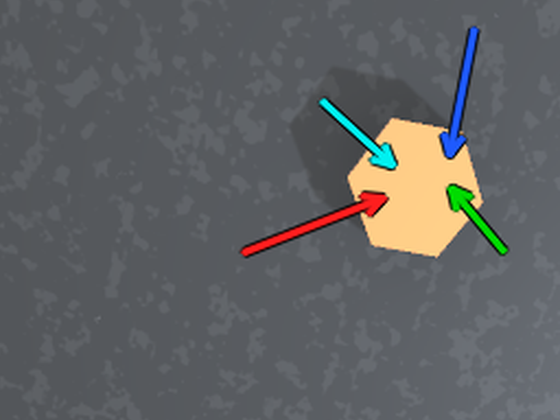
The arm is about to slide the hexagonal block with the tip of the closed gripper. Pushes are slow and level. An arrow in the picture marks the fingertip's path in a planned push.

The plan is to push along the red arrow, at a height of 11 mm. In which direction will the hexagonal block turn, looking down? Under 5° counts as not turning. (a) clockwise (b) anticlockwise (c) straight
c

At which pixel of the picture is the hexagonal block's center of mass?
(414, 187)

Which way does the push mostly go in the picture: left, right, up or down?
right
